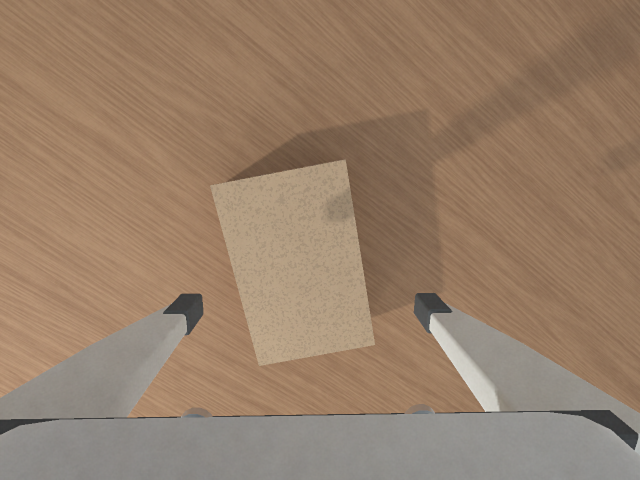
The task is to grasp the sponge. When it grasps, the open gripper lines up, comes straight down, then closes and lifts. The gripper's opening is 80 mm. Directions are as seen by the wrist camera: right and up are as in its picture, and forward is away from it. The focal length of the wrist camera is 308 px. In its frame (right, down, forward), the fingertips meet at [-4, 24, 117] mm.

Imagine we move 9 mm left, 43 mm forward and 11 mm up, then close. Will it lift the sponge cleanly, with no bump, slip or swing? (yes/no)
yes

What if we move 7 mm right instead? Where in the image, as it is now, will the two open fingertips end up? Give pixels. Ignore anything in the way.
[222, 304] and [432, 303]

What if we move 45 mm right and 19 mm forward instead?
[323, 295] and [502, 294]

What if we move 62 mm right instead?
[368, 304] and [575, 303]

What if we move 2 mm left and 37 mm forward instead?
[226, 288] and [387, 288]
